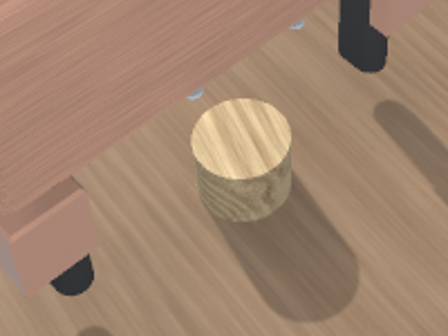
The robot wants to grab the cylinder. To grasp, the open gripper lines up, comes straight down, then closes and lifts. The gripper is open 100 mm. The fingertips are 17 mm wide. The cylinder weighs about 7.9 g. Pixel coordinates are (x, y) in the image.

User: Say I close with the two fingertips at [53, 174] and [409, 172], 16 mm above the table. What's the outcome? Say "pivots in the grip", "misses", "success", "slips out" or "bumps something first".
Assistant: success
